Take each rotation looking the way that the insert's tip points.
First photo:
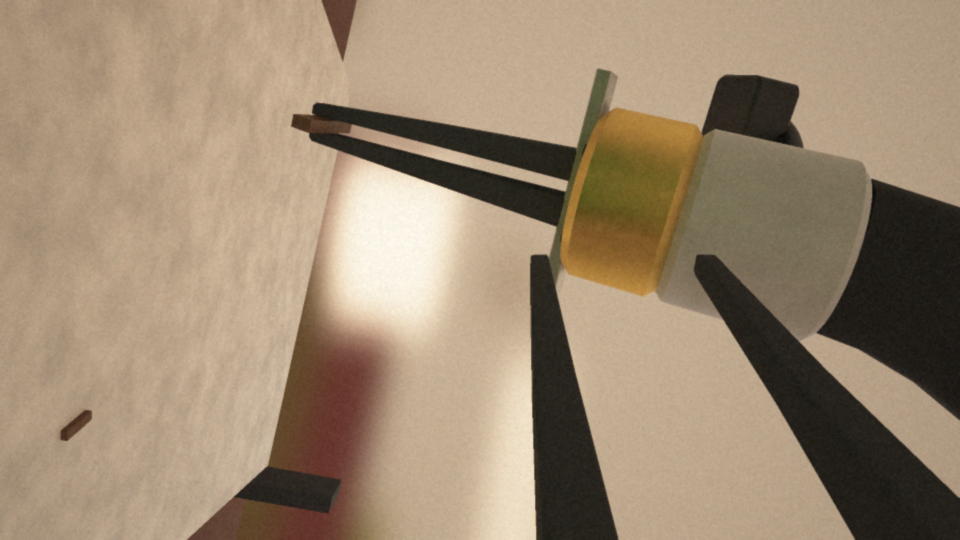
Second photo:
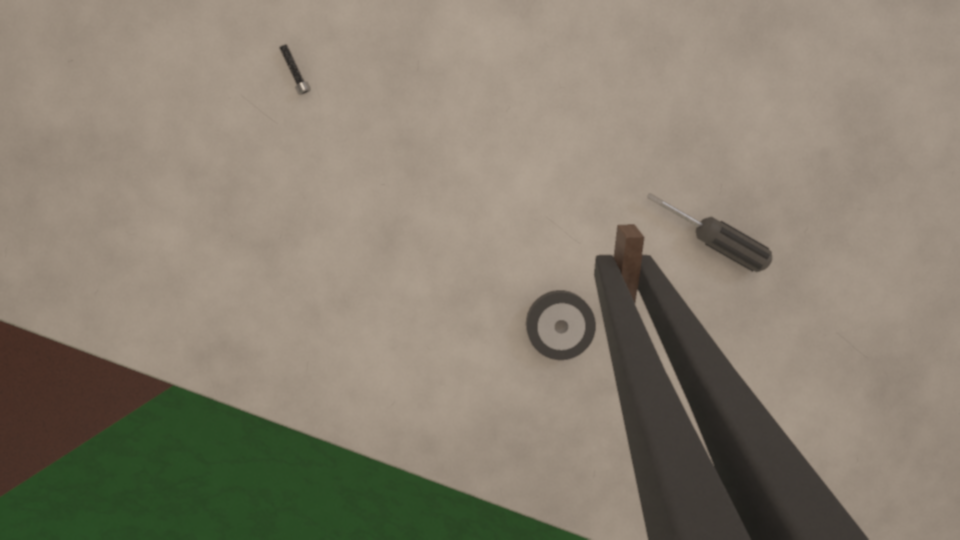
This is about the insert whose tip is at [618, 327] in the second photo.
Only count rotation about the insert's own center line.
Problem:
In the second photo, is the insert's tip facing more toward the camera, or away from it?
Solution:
Away
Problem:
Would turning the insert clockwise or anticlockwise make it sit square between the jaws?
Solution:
Clockwise
